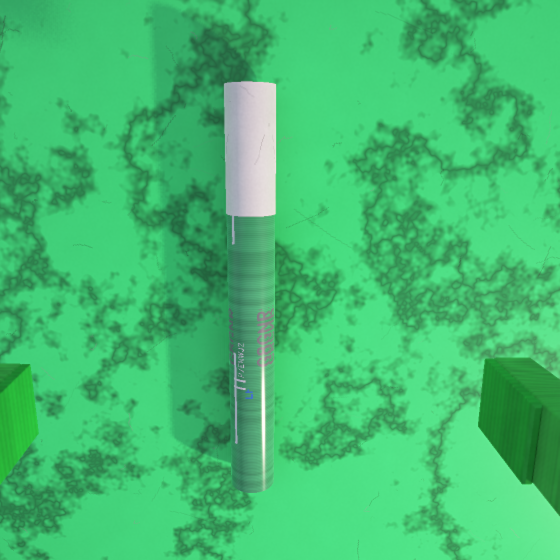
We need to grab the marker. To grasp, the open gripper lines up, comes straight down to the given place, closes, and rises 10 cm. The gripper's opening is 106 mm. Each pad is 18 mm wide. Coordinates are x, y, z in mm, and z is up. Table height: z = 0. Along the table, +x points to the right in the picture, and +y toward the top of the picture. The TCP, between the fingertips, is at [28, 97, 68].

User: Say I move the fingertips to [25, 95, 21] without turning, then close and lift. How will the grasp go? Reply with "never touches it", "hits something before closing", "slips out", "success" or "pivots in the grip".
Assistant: never touches it
